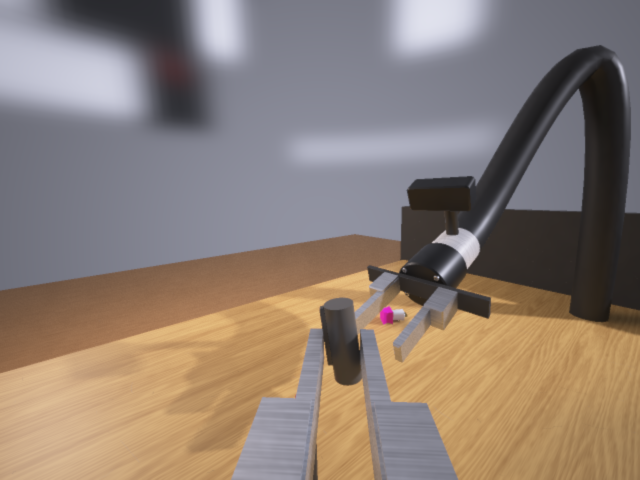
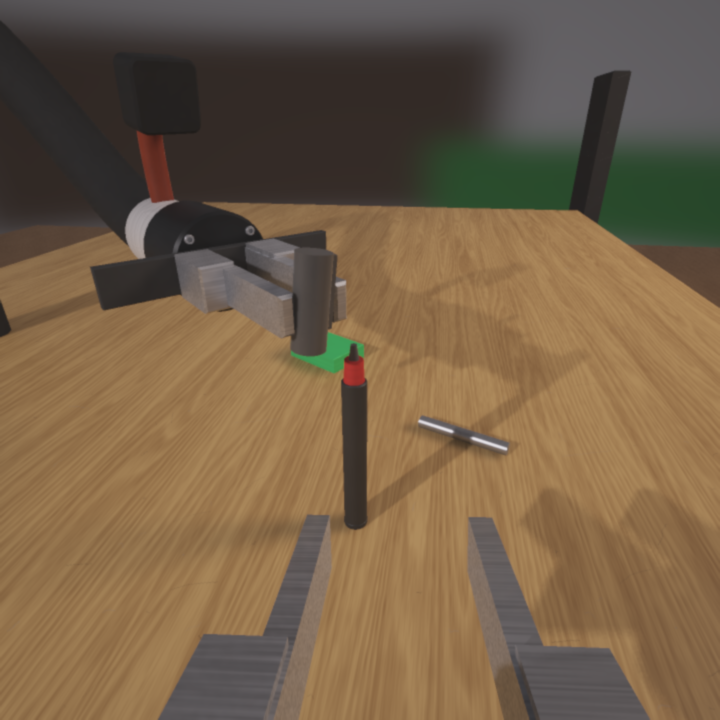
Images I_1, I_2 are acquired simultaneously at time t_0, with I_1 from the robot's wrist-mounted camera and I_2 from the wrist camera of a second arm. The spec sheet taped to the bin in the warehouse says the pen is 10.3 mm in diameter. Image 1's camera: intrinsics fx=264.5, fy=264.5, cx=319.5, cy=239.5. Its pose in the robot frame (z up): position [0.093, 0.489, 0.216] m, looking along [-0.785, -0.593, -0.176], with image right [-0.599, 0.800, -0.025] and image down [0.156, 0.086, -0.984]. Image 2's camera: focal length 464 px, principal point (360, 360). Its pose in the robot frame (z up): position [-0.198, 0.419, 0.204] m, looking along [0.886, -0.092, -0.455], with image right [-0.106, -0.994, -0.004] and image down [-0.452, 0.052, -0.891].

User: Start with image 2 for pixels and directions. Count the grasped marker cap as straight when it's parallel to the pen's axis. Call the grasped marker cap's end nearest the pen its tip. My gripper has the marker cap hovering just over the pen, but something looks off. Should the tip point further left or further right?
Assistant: Further right.
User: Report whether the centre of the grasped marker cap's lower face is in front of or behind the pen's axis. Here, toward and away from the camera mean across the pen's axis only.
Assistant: In front
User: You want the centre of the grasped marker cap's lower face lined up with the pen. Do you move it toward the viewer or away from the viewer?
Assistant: Away
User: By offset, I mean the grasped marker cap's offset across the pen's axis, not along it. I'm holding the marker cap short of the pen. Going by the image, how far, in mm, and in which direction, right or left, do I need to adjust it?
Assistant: 20 mm, right
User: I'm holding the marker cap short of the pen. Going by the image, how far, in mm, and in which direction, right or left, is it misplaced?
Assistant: 20 mm, left
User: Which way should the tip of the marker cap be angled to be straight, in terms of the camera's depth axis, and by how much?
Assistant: Away from the camera, 3°
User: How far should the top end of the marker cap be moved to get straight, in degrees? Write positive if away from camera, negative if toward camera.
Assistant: -3°
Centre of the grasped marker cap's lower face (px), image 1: (348, 375)
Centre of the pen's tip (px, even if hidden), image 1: (303, 383)
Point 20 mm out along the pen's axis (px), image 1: (301, 350)
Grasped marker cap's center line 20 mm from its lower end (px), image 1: (343, 342)
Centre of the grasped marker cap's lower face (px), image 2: (308, 349)
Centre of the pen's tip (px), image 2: (353, 344)
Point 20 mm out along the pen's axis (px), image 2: (353, 303)
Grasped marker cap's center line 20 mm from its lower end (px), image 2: (310, 304)
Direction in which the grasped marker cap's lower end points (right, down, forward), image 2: [-0.10, 0.91, 0.39]
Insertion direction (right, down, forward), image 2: [0.00, 0.89, 0.45]
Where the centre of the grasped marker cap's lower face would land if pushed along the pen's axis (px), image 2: (308, 360)
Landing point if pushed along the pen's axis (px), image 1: (348, 384)
